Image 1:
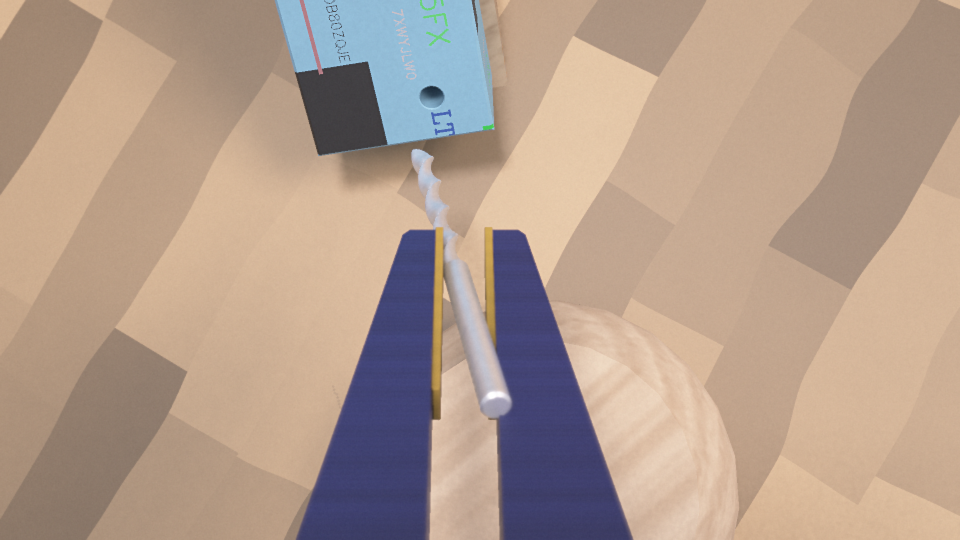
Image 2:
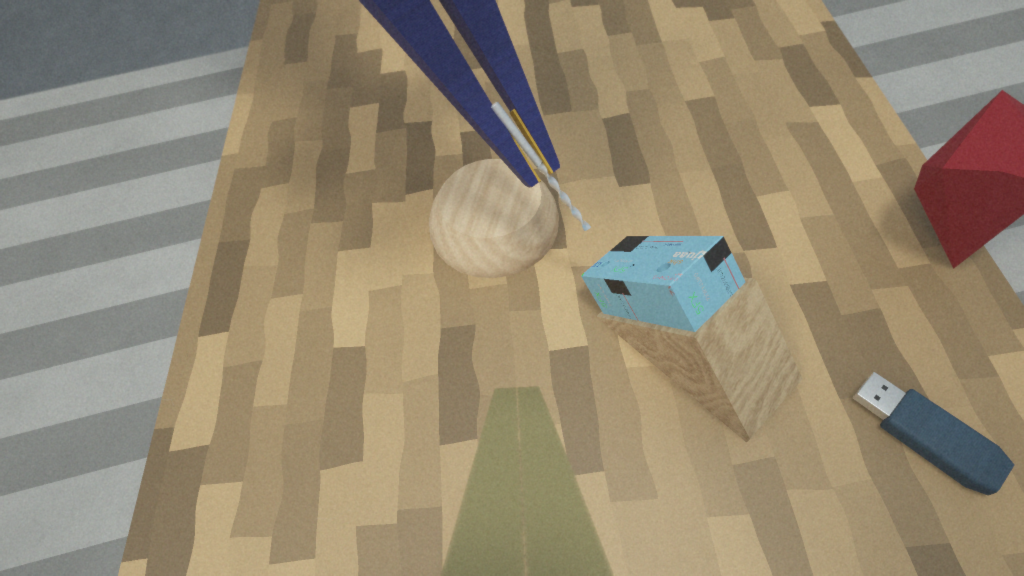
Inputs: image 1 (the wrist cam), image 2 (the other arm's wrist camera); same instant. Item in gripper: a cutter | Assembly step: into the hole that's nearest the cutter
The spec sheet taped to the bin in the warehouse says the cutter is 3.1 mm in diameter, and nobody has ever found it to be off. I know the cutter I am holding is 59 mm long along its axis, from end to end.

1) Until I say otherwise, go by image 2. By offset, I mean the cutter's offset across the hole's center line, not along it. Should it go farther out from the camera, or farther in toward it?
Farther in toward the camera, 1.3 mm.
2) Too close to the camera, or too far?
Too far.
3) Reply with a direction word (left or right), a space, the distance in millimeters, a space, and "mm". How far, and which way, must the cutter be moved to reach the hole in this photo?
left 0.7 mm
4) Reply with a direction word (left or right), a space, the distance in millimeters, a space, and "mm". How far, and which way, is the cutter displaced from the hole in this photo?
right 0.7 mm
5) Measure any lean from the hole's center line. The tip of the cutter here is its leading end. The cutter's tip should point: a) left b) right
a
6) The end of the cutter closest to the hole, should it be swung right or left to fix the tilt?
It should be swung left.
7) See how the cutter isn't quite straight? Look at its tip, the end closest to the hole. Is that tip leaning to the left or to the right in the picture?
Right
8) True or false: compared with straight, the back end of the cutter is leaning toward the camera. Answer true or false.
true
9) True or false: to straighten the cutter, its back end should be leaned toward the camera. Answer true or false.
false
